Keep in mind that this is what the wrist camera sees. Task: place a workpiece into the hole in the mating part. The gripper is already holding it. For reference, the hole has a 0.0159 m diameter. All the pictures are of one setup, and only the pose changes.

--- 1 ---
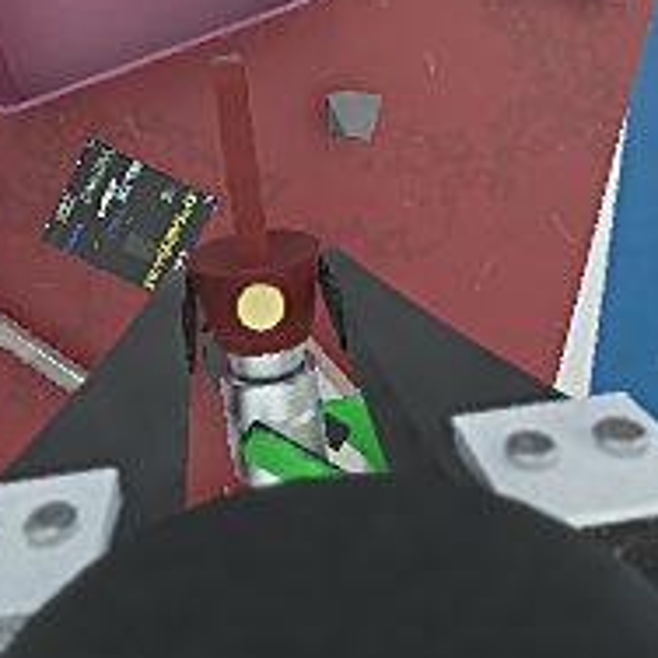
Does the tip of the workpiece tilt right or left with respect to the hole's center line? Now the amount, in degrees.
0 deg
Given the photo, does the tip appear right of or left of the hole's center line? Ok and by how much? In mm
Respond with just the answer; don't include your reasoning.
0.0 mm
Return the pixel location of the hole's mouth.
(267, 364)

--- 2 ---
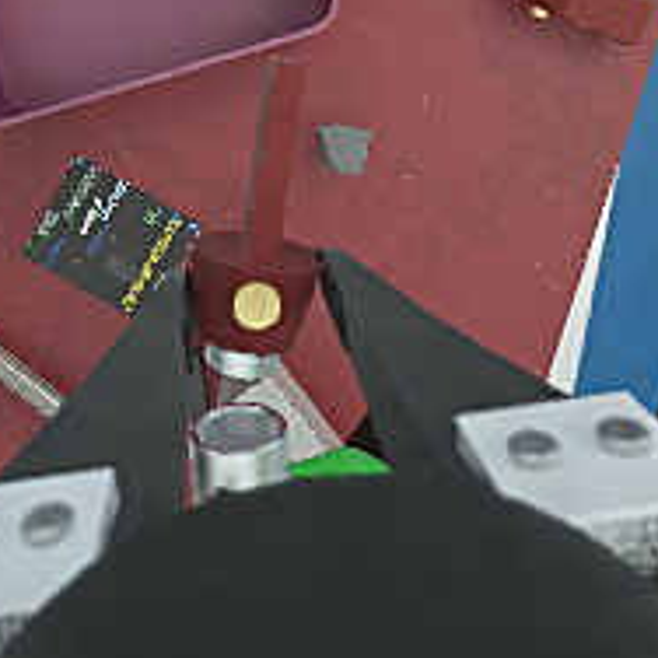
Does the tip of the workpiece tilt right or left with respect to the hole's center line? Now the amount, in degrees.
left, 12 deg
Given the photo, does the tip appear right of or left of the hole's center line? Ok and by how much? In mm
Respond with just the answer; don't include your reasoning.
right, 1.7 mm
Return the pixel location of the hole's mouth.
(237, 426)

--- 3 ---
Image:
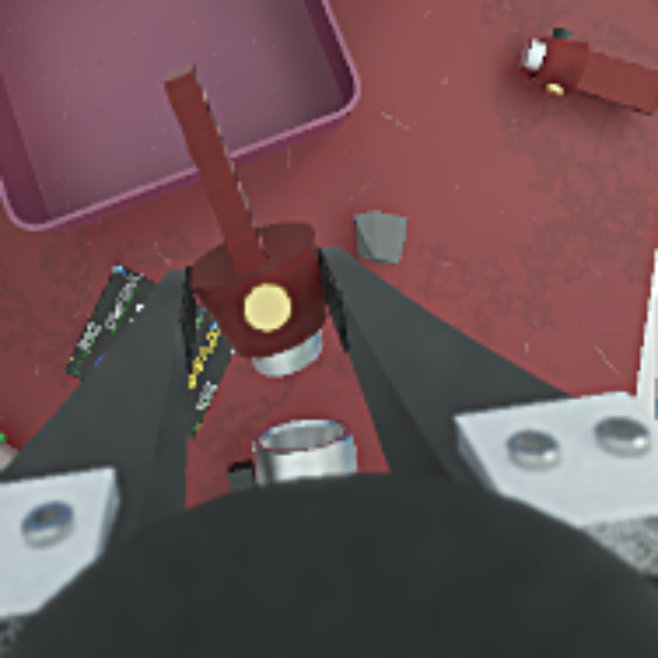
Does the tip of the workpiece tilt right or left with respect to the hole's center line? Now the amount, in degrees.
right, 13 deg
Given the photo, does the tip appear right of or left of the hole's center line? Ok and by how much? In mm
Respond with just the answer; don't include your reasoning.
left, 0.1 mm
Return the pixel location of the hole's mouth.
(301, 434)

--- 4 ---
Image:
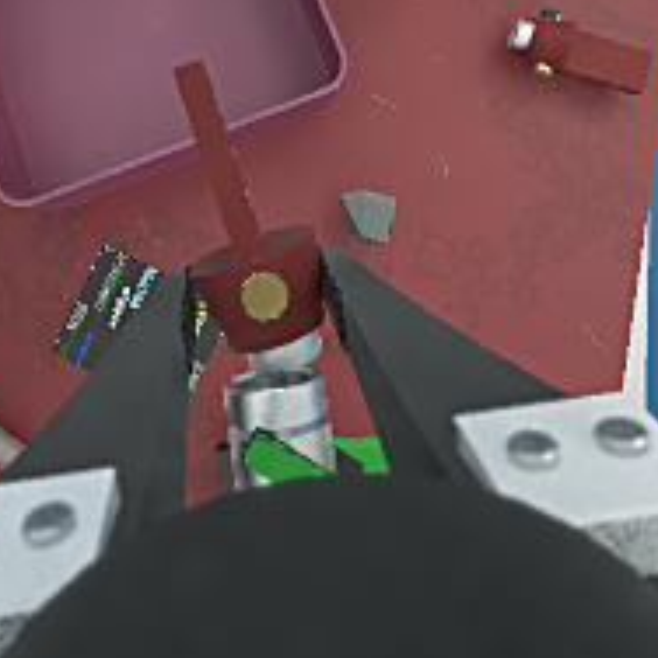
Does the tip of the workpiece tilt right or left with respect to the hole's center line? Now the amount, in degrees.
right, 11 deg
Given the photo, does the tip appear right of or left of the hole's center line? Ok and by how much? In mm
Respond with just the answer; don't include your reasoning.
right, 3.7 mm
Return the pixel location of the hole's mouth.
(272, 377)

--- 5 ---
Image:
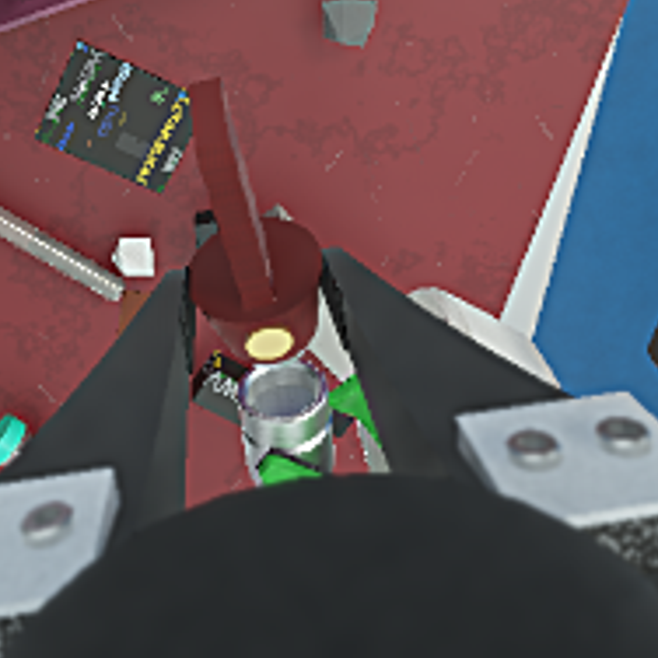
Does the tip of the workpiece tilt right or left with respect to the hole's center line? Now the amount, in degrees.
right, 6 deg
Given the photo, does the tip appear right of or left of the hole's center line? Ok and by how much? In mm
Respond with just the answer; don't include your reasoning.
0.0 mm
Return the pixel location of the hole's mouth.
(281, 387)

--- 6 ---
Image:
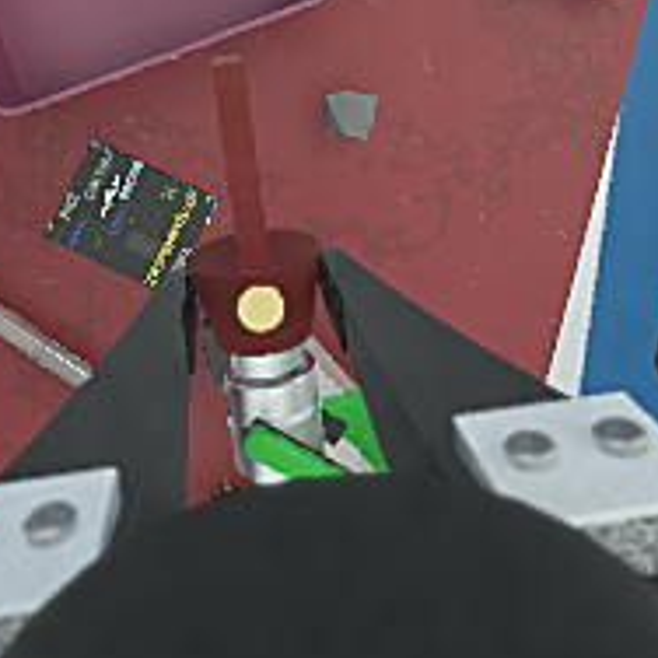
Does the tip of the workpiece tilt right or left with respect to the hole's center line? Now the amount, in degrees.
0 deg
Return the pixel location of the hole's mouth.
(268, 364)
